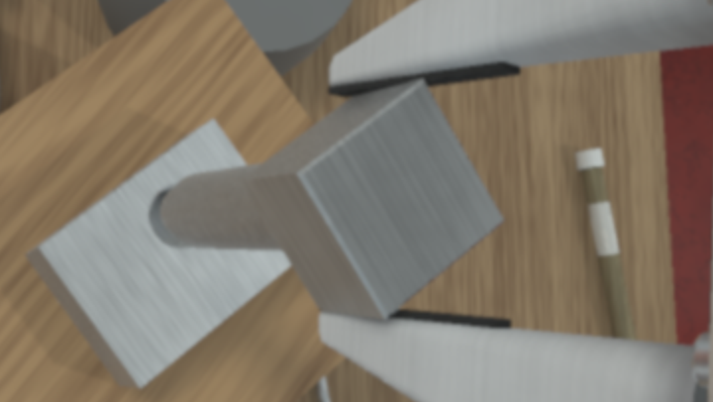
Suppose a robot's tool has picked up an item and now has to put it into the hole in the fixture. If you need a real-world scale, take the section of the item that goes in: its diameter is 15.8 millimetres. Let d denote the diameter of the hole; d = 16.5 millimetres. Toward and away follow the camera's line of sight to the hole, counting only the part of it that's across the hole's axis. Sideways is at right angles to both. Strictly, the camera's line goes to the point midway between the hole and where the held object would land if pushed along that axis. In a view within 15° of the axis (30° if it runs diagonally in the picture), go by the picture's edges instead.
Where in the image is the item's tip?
(182, 211)
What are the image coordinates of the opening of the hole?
(180, 215)
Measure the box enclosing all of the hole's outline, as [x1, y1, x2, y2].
[151, 186, 208, 246]
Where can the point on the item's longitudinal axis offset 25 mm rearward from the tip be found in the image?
(238, 208)
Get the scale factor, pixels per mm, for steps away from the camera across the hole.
3.4
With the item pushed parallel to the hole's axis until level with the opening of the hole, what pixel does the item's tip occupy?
(122, 236)
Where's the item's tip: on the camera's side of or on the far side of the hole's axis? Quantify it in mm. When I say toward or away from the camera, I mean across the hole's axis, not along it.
17.5 mm to the camera's side
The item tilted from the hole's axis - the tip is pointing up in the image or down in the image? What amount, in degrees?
8° up
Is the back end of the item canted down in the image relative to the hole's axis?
Yes
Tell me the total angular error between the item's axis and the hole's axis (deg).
8
